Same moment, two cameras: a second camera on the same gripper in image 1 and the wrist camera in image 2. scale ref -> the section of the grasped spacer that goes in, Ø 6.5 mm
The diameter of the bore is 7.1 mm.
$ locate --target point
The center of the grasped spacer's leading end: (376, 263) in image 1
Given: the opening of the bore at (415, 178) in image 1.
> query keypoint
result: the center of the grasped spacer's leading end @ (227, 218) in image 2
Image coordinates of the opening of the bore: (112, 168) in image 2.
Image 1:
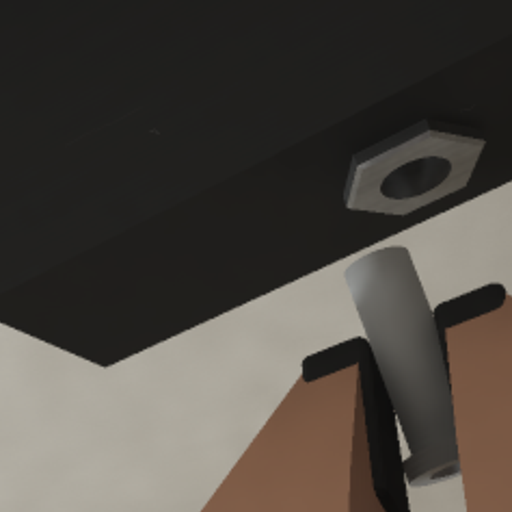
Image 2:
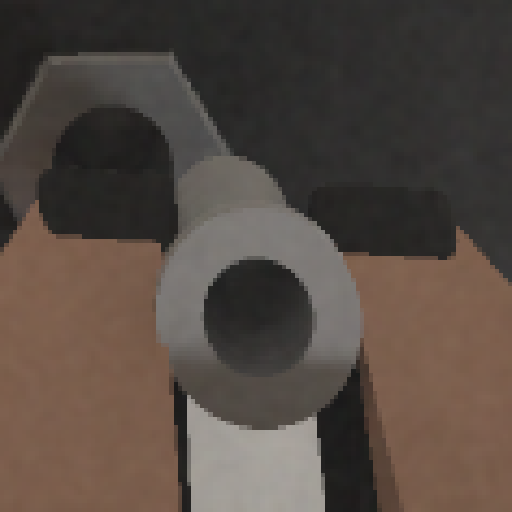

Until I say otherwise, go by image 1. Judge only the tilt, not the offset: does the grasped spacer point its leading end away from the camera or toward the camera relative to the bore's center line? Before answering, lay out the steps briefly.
If it were straight, the grasped spacer would be seen about 65° from end-on
It's seen about 70° from end-on
Its tail end leans 70 - 65 = 5° away from the camera, so its leading end points toward the camera
Answer: toward
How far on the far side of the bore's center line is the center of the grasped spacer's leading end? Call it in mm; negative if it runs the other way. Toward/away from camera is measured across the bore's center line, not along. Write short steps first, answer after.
Image 1: leading end at (376, 263), bore at (415, 178)
Image 2: leading end at (227, 218), bore at (112, 168)
Let g be the gap along the axis, d the offset away from image 1's camera, and s the offset to the right in image 1
s ≈ -6.1 mm
In image 1 it looks 6.1 mm out along the axis: 0.89 g + 0.47 d + 0.01 s = 6.1
In image 2 it looks 3.3 mm out along the axis: 0.24 g - 0.93 d - 0.29 s = 3.3
Solving: g = 6.9 mm, d = 0.1 mm
Answer: 0.1
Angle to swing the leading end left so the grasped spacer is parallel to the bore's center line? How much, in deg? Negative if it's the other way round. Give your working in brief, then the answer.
Leading end at (376, 263)
20 mm back along its center line: (450, 457)
If it were straight, that would be at (438, 457)
The difference has a component of 10.8 px right
At about 11.17 px/mm, that's 10.8 / 11.17 = 1.0 mm
Its tail end leans asin(1.0 / 20) = 3° that way, so its leading end points left
Answer: -3
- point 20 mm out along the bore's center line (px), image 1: (479, 366)
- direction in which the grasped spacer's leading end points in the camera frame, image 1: [-0.31, -0.92, 0.24]
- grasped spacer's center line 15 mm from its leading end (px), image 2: (247, 283)
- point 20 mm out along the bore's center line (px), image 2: (127, 276)
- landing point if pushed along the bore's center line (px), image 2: (215, 184)
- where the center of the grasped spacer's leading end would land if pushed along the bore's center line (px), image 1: (356, 201)
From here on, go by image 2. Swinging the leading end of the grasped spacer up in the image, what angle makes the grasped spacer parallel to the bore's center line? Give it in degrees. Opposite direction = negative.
4
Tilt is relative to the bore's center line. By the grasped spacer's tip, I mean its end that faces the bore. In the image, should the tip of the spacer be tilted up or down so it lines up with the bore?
up
